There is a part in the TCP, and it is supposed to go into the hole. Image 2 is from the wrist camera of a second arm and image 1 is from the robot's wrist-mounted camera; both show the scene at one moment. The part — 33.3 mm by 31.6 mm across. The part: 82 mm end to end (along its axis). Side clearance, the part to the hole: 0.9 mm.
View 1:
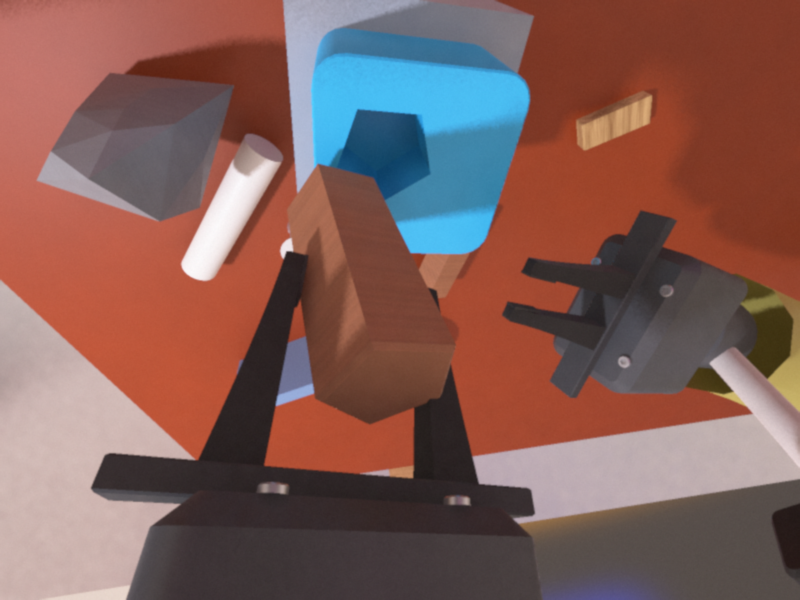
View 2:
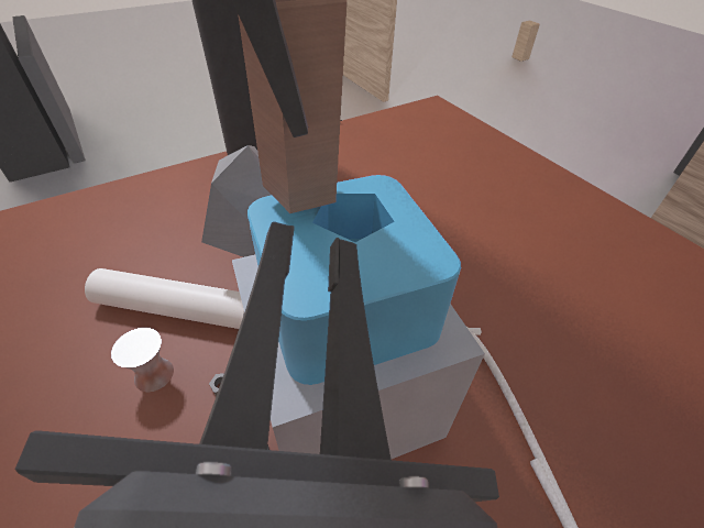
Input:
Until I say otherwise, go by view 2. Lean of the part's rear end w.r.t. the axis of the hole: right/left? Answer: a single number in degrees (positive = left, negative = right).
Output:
-2.3
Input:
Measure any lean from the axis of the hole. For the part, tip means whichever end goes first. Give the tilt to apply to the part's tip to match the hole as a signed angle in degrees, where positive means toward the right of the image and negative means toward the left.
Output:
+2.3°
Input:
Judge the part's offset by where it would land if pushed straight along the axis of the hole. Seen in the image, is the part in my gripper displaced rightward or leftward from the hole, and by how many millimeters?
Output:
Leftward, 21.9 mm
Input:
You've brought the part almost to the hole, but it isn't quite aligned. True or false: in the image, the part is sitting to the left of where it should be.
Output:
True
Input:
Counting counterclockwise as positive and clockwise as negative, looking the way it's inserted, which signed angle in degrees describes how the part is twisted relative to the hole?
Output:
-15.9°
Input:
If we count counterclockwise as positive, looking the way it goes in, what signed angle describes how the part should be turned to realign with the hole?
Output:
15.9°
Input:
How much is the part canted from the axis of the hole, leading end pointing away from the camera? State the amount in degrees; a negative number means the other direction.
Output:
9.3
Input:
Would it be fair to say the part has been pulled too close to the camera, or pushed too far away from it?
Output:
pushed
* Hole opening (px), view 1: (385, 156)
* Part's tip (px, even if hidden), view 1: (335, 204)
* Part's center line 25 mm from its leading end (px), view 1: (347, 243)
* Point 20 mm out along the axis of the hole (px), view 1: (391, 181)
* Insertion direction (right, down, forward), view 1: [-0.12, -0.69, 0.72]
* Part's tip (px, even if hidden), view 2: (302, 187)
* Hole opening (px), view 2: (352, 213)
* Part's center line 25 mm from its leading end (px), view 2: (301, 141)
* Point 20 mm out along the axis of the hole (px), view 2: (354, 174)
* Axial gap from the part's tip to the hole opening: 5.6 mm
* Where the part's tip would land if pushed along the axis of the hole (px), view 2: (303, 197)
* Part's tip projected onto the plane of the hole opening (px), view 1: (335, 196)
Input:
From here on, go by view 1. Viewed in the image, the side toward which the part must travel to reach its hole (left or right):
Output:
Right
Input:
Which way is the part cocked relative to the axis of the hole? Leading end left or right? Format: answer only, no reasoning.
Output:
Left
